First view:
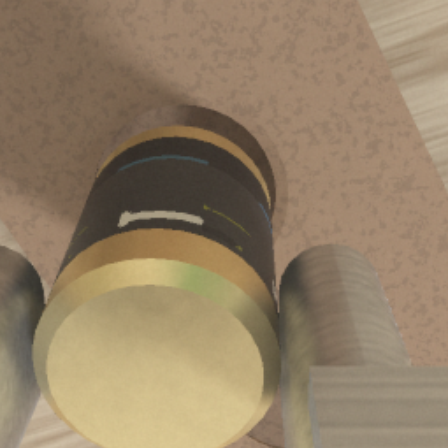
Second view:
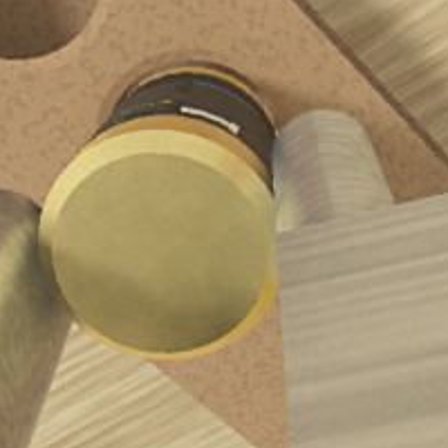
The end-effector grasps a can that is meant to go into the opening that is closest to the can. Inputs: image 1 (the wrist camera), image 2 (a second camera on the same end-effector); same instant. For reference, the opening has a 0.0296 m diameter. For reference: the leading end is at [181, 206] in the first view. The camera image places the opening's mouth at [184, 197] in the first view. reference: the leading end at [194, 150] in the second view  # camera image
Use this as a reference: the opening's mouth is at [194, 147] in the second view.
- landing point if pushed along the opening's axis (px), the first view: [182, 200]
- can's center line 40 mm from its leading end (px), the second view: [165, 240]
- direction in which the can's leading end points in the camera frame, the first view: [0.00, -0.52, 0.86]
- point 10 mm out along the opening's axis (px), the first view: [180, 218]
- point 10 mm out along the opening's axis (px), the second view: [190, 170]
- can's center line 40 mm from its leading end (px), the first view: [159, 352]
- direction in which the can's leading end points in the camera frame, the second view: [0.02, -0.32, 0.95]
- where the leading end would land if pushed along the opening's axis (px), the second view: [195, 143]
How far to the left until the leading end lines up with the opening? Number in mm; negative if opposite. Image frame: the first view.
-0.2
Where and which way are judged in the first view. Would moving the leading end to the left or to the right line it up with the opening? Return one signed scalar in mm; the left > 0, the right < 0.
-0.2
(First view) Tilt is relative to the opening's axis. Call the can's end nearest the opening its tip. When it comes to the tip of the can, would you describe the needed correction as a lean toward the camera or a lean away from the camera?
Away
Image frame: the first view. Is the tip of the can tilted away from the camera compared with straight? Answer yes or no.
no
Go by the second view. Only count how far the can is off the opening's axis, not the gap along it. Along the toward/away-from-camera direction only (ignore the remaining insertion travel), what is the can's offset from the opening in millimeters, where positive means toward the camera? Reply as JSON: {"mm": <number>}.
{"mm": 0.6}
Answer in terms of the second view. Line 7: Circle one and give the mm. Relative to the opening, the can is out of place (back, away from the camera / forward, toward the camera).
Forward, toward the camera, 0.6 mm
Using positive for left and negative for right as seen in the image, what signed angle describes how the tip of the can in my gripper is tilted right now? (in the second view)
-2°
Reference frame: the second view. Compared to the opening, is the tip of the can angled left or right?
Right.
